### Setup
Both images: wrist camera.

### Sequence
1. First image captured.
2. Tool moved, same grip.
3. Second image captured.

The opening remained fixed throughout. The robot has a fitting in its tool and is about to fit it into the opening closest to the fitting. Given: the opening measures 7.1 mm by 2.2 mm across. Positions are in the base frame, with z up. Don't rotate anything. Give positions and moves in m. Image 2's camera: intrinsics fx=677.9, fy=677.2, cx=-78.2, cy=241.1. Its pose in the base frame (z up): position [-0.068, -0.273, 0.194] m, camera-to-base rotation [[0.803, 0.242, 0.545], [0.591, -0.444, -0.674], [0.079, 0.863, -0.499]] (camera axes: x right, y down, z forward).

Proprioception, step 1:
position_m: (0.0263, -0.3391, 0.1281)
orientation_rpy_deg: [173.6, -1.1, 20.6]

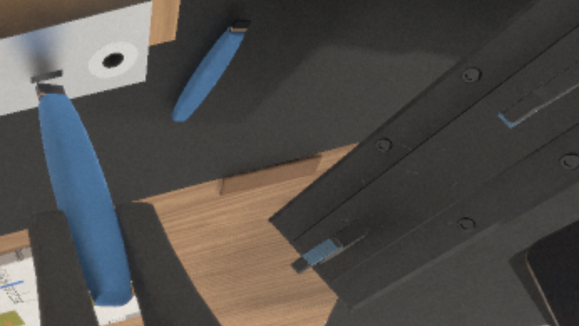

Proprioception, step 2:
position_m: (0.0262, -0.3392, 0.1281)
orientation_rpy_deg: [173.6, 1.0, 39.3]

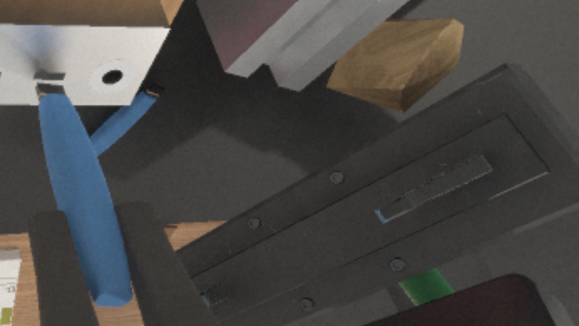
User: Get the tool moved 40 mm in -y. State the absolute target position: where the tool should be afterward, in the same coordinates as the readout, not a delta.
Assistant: (0.0262, -0.3792, 0.1281)
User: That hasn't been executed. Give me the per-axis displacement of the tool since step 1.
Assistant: (-0.0001, -0.0001, 0.0000)
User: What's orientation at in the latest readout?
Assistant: [173.6, 1.0, 39.3]
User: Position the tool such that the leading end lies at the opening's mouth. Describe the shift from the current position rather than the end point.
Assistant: (-0.0009, 0.0013, -0.0014)
